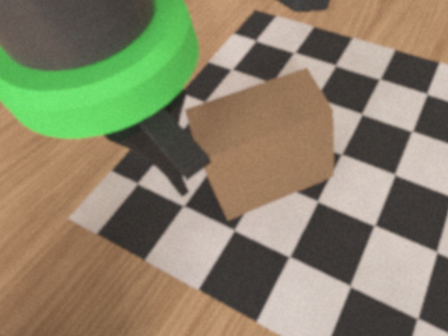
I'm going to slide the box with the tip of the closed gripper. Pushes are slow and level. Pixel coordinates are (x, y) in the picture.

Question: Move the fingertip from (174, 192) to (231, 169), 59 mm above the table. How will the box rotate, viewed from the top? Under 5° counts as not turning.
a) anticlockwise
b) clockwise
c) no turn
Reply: a
